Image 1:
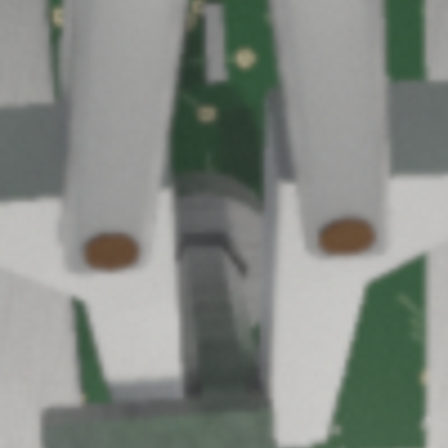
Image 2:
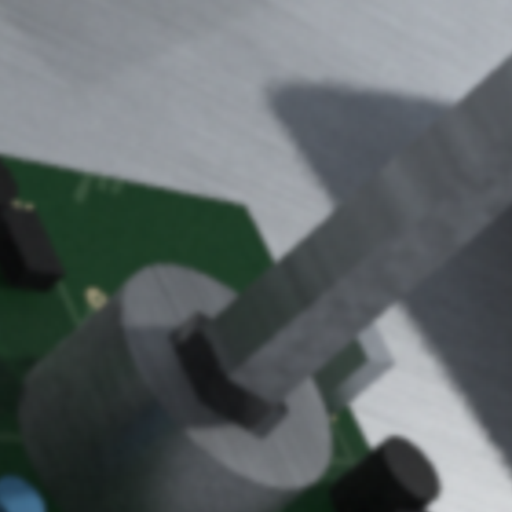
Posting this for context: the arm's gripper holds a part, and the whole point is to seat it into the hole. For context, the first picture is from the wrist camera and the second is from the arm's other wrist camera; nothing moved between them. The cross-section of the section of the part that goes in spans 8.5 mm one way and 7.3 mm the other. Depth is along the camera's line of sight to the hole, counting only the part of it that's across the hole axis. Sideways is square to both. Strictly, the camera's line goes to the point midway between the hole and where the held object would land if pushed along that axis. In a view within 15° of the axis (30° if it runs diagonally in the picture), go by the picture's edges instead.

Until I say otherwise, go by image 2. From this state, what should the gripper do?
It's lined up and straight, so slide it straight in.
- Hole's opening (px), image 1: [204, 269]
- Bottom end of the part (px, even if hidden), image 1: [204, 274]
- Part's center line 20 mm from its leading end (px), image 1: [213, 332]
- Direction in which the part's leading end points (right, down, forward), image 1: [-0.04, -0.47, 0.88]
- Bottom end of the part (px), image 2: [245, 360]
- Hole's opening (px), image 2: [229, 374]
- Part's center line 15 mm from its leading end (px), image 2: [394, 231]
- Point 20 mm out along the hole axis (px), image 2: [428, 199]
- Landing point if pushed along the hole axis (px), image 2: [229, 374]
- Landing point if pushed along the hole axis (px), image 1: [204, 269]

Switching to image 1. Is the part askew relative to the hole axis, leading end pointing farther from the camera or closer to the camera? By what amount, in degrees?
0°
